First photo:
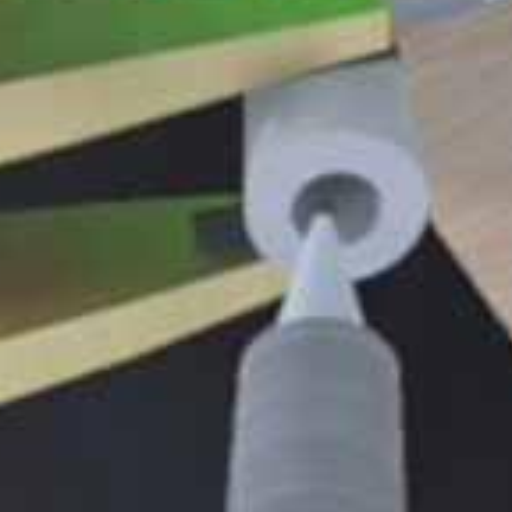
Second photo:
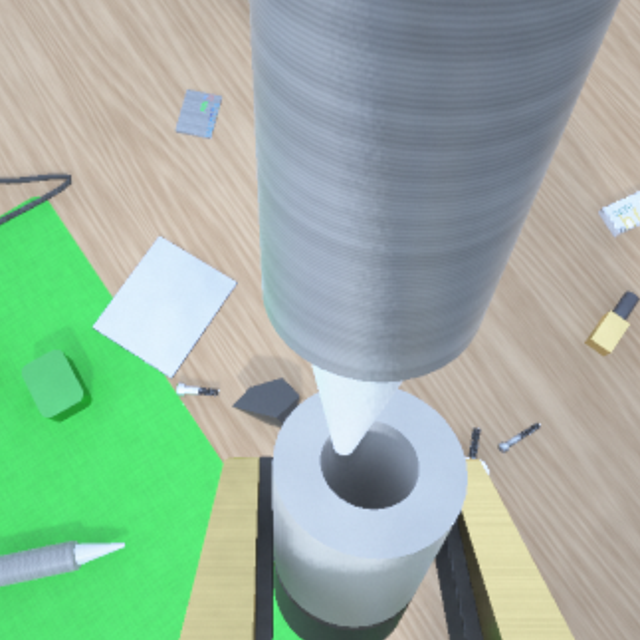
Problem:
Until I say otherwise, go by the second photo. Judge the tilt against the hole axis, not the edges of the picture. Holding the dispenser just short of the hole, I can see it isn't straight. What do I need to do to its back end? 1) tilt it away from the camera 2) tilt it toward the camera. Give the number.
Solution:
1

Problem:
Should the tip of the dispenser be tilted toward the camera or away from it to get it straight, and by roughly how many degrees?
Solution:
Toward the camera, 4°

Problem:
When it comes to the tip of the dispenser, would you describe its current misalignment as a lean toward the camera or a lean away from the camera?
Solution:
Away

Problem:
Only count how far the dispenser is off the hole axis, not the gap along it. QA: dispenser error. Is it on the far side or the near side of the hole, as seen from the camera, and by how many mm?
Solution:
Near side, 2.6 mm

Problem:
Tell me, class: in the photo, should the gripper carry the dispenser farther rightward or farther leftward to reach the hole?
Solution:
It should carry it farther rightward.

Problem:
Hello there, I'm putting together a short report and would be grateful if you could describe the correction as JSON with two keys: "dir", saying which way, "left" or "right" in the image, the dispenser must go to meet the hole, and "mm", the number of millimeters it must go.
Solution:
{"dir": "right", "mm": 3.1}

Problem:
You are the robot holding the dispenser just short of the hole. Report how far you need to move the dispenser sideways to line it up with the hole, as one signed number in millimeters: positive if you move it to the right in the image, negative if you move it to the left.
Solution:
+3.1 mm
